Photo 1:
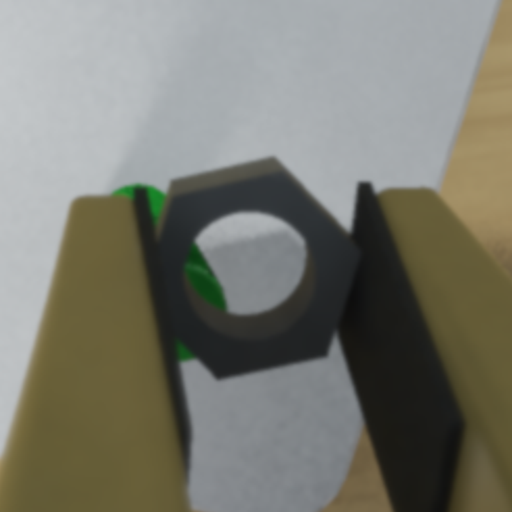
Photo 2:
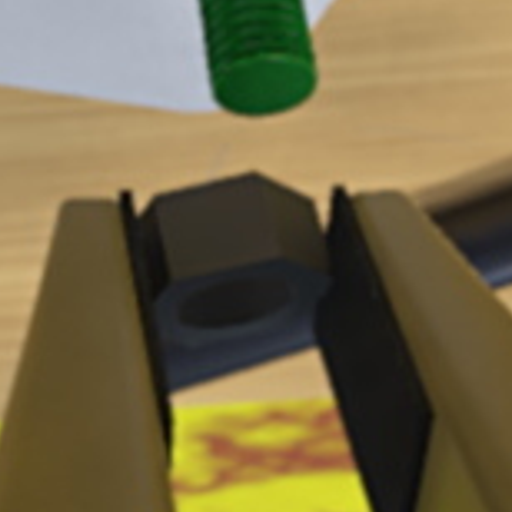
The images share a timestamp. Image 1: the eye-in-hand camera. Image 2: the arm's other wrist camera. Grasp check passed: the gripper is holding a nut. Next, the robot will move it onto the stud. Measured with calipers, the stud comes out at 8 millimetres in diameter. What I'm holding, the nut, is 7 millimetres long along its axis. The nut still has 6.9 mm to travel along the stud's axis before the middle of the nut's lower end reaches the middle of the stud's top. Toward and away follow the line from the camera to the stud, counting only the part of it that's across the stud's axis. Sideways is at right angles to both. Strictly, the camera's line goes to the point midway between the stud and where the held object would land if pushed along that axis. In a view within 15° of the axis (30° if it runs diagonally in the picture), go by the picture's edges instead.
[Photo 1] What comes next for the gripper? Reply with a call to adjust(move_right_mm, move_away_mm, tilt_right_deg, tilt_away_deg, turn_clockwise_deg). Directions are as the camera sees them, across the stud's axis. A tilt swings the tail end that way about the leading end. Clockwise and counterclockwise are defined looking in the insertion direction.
adjust(-6.3, 3.8, 5, 5, 0)
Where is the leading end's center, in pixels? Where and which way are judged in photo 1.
(243, 254)
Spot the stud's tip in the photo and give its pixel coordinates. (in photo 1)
(177, 314)
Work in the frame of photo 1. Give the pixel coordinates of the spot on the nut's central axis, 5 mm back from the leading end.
(248, 270)
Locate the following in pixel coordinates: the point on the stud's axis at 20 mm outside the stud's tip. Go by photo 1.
(220, 408)
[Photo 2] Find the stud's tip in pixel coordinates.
(264, 89)
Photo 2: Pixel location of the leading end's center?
(212, 218)
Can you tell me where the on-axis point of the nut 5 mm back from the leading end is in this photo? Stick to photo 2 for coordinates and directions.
(228, 280)
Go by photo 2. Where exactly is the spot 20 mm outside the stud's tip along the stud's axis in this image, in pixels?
(306, 345)
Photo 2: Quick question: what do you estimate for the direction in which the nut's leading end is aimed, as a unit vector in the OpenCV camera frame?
[-0.14, -0.84, 0.53]
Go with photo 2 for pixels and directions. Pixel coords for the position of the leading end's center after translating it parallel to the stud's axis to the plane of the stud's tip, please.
(202, 138)
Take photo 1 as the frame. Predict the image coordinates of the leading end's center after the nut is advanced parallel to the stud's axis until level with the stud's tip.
(227, 230)
